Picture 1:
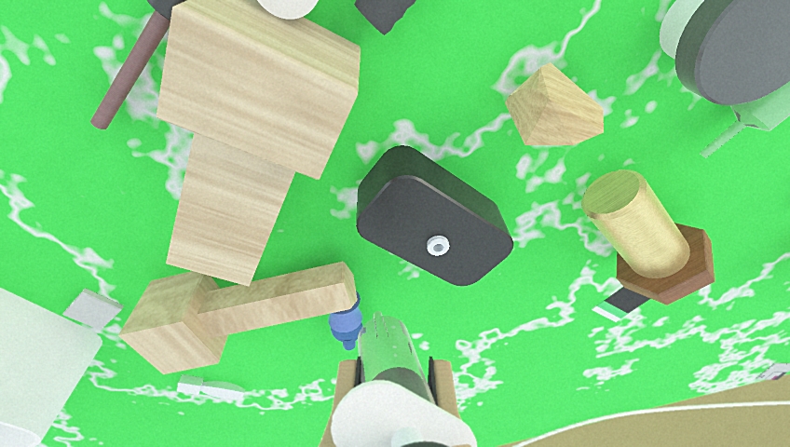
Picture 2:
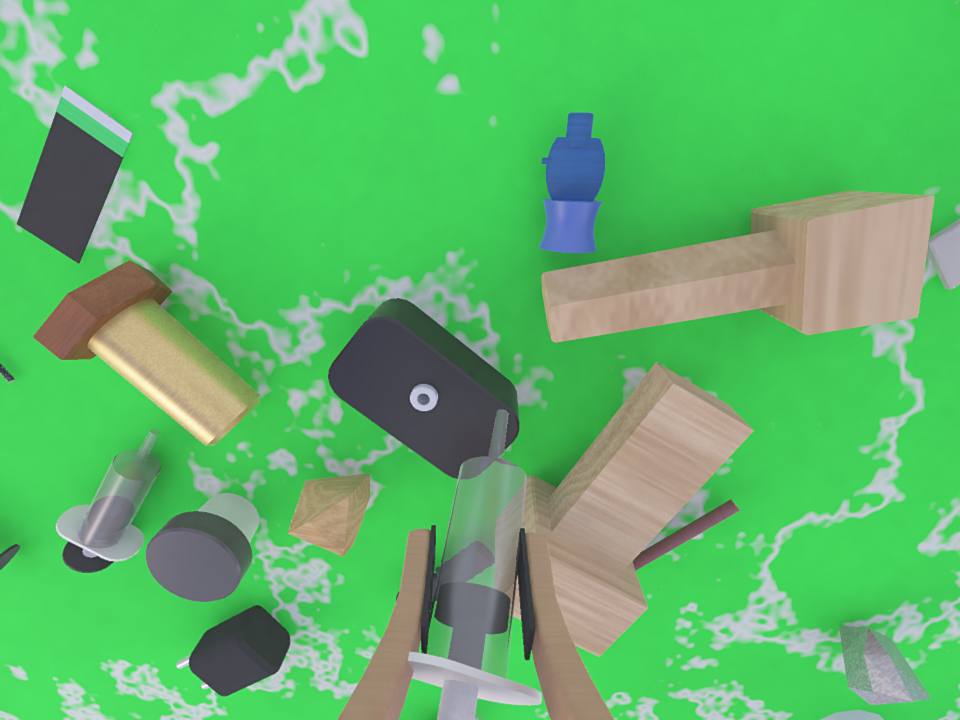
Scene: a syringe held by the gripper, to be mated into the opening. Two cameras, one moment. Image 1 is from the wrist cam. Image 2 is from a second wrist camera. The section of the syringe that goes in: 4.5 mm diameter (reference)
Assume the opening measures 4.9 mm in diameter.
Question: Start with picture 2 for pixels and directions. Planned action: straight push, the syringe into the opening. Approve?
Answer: No. Swing the syringe's back end 2° right and 27° closer to the camera, pivoting on its tip. Shift the syringe 2.69 cm left and 1.43 cm farther from the camera. Then push it straight in.

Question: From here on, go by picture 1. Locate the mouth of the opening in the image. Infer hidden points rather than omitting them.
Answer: (438, 247)

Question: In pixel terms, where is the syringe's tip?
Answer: (377, 315)

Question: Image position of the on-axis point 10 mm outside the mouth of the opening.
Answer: (441, 263)

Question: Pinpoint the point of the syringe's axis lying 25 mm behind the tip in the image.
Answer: (384, 344)

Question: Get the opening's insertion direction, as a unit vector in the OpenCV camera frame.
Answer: [-0.05, -0.61, 0.79]

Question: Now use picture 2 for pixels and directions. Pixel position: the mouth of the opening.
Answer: (423, 399)

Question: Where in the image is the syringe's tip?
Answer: (502, 413)

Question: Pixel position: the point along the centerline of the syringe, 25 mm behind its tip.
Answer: (491, 486)

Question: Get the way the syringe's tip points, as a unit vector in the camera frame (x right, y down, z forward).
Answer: [0.16, -0.74, 0.66]

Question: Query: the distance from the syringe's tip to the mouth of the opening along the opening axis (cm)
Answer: 2.77

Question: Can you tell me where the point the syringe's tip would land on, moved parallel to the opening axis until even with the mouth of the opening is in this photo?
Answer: (502, 377)

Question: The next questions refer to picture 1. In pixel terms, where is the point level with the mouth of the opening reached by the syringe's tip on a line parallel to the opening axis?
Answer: (376, 267)

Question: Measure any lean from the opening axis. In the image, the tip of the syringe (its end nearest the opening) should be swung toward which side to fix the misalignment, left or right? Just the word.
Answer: right

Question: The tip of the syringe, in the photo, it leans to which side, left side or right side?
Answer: left
